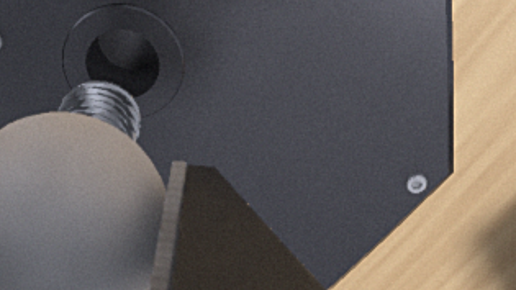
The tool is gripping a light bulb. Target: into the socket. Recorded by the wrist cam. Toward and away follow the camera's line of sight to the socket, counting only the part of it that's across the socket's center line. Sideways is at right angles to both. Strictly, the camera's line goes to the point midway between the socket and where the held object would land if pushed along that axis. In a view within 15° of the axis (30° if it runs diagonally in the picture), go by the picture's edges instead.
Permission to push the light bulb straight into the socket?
Yes. It's lined up and straight, so slide it straight in.
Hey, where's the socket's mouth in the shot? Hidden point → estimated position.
(122, 64)
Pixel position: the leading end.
(101, 116)
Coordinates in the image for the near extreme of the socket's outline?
(135, 32)
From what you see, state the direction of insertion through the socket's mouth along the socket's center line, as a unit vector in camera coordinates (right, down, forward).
[0.01, -0.34, 0.94]
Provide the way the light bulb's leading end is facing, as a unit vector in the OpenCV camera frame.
[0.01, -0.34, 0.94]
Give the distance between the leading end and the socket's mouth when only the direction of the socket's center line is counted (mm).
22.3 mm
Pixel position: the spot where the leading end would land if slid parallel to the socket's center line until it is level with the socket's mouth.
(121, 64)
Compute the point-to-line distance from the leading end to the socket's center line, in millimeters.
0.2 mm
